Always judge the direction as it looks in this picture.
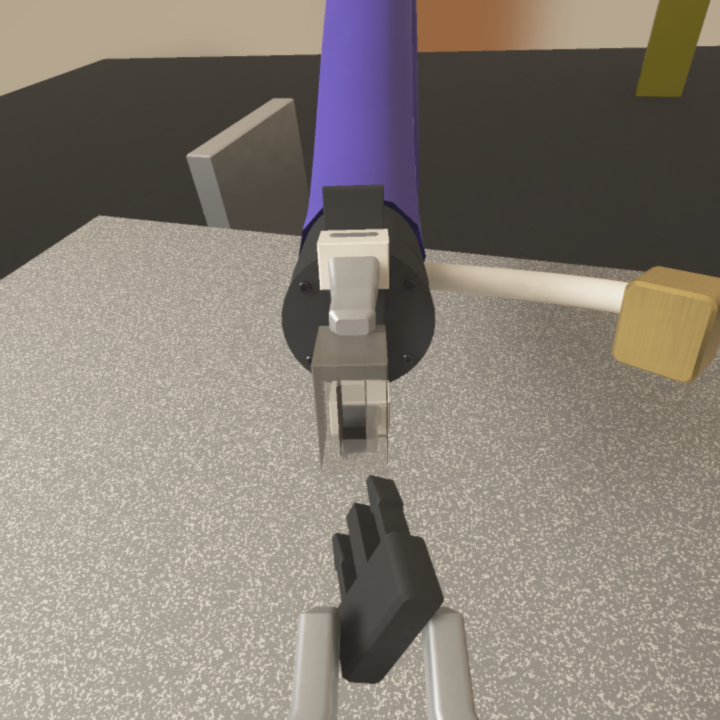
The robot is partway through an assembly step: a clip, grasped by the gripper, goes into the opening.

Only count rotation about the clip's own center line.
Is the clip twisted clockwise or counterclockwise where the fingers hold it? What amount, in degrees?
clockwise, 27°
